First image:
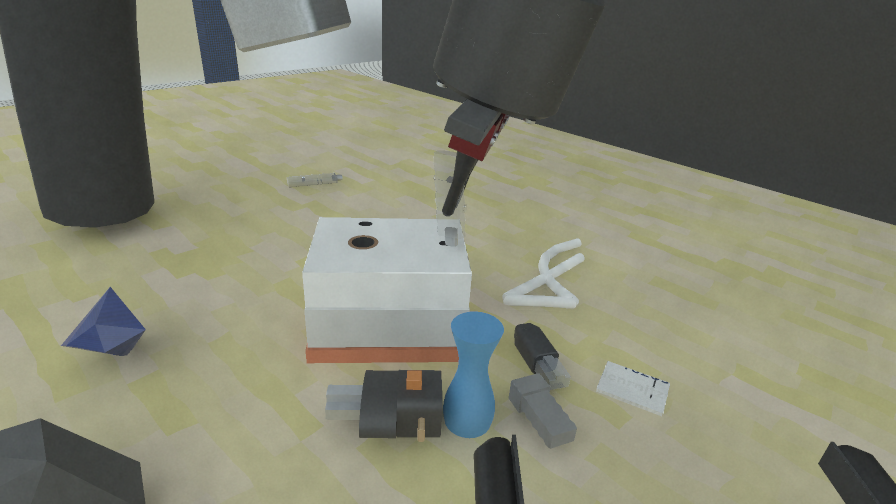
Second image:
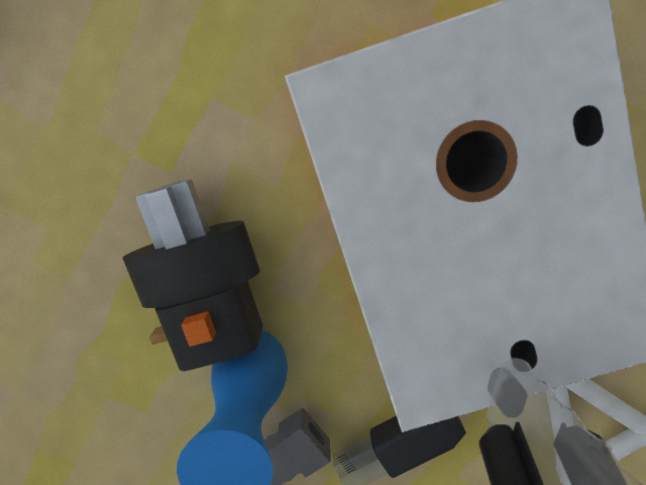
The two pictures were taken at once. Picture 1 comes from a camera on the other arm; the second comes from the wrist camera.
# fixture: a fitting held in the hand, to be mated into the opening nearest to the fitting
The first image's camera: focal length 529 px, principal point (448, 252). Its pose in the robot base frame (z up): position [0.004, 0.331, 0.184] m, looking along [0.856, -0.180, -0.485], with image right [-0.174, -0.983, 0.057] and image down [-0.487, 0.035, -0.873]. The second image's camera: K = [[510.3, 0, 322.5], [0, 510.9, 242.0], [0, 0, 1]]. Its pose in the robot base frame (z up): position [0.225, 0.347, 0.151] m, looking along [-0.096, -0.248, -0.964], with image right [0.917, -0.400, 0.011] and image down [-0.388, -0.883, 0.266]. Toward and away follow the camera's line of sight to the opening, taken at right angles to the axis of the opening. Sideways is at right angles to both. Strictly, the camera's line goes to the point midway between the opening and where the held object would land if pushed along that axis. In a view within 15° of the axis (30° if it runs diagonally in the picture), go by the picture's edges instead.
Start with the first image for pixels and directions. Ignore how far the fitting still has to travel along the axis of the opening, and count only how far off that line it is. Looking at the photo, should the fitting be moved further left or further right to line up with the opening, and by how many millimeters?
Further left, 3 mm
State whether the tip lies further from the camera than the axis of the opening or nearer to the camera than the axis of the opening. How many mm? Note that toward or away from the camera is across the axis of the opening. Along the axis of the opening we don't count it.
nearer, 7 mm
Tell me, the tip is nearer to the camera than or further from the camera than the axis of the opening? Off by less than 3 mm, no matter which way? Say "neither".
nearer
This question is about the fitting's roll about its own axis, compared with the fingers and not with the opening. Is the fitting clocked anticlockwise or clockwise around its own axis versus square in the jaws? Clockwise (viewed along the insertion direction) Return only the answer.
clockwise
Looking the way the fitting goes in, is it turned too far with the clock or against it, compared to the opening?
With it
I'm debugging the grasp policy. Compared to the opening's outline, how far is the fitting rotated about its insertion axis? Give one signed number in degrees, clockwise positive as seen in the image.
30°
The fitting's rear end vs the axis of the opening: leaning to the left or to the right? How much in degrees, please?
left, 5 deg
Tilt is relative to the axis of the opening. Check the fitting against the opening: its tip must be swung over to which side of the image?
Left
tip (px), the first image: (451, 244)
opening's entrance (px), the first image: (446, 243)
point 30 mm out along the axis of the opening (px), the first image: (449, 190)
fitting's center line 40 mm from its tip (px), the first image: (448, 169)
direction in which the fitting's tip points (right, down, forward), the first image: [0.04, 0.88, 0.48]
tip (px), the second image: (498, 381)
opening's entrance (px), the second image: (523, 356)
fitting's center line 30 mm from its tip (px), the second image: (566, 470)
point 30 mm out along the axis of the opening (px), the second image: (599, 448)
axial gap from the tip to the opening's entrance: 3 mm
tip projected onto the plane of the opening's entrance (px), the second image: (493, 373)
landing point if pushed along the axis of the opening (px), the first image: (451, 249)
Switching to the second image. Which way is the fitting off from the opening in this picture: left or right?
left
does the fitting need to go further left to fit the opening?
no
